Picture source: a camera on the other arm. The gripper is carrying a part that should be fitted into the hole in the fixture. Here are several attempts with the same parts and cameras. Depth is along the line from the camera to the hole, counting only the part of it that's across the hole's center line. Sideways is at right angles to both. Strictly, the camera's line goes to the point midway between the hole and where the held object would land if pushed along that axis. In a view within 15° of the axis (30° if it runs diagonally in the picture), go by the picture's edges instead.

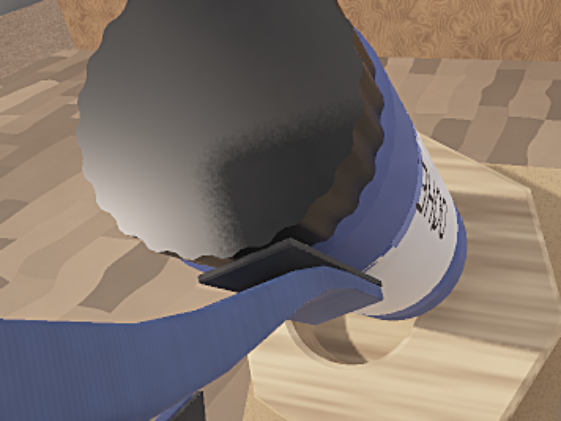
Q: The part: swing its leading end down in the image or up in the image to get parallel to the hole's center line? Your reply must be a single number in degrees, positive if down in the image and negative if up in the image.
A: 3
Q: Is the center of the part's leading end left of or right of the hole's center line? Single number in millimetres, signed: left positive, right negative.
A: -18.9
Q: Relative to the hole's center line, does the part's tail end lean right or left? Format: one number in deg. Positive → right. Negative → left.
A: 1
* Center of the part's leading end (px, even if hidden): [395, 248]

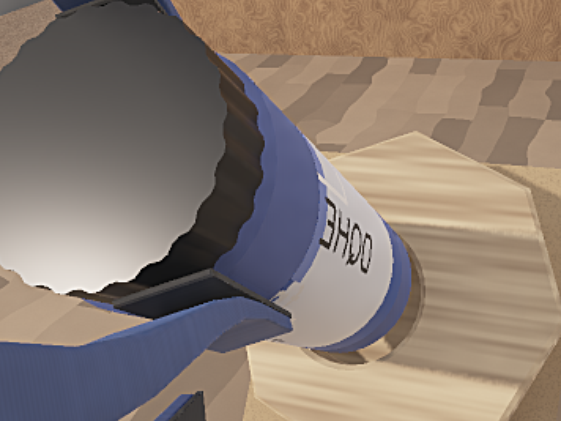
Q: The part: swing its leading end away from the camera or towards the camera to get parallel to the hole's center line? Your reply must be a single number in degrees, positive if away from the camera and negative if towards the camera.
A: 0
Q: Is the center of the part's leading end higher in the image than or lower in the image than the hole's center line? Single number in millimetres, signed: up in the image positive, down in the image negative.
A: 2.7
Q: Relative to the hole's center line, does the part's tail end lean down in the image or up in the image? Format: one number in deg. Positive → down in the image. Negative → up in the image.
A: 0
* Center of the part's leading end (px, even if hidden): [342, 281]

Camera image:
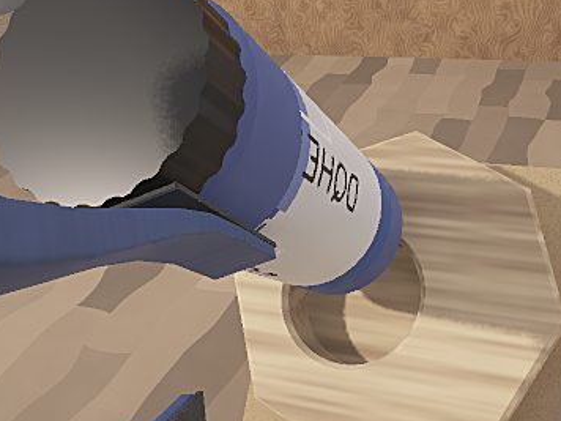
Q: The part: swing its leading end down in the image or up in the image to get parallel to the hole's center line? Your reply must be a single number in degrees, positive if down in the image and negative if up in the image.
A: 2
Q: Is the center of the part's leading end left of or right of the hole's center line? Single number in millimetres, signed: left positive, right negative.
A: 4.4
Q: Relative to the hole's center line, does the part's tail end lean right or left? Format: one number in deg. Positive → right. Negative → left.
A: -2
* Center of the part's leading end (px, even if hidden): [338, 228]

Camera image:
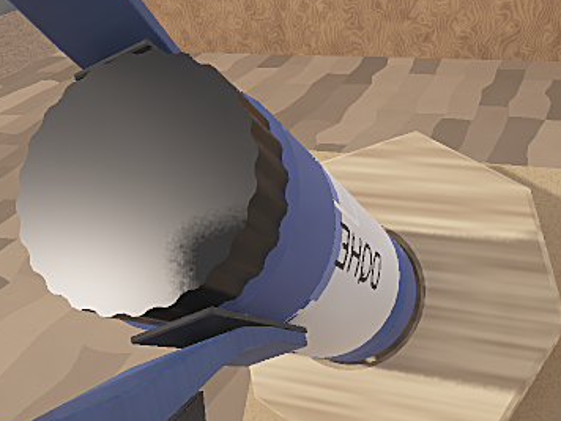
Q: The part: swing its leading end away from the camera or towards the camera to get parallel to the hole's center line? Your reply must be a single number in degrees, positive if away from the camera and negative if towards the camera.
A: 0
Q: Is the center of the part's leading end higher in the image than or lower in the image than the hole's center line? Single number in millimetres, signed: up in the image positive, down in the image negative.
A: 0.2
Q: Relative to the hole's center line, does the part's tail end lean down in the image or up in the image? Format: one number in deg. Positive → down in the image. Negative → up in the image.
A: 0
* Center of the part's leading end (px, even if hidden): [350, 293]
